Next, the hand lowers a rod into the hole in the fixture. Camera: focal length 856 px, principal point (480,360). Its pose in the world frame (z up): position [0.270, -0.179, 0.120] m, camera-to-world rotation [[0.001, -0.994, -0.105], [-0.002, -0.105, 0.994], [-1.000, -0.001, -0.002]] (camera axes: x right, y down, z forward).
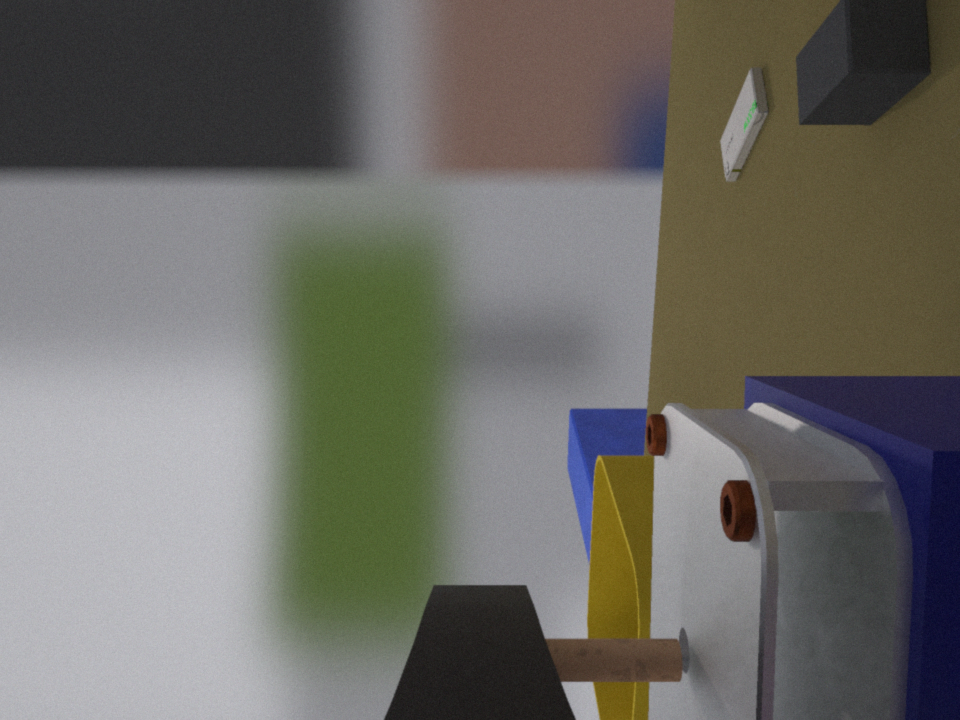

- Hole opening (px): (683,650)
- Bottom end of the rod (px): (677,660)
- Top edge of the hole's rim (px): (682,627)
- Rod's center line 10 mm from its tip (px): (599,660)
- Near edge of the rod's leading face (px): (682,660)
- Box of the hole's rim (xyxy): [678, 627, 689, 673]
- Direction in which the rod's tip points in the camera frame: [1.00, 0.00, 0.00]
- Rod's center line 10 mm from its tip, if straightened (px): (599,660)
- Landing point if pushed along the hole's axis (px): (687,660)
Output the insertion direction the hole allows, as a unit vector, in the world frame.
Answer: [0.00, 0.00, -1.00]
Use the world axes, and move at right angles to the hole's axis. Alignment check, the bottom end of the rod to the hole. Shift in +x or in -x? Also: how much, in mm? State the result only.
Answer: 0 mm
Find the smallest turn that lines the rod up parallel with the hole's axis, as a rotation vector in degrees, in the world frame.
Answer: [0, 0, 0]
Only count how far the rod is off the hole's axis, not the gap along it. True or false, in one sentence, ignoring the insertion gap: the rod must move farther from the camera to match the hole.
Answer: True, it must move farther from the camera.
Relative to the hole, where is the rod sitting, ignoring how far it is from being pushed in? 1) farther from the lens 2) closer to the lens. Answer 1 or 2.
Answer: 2
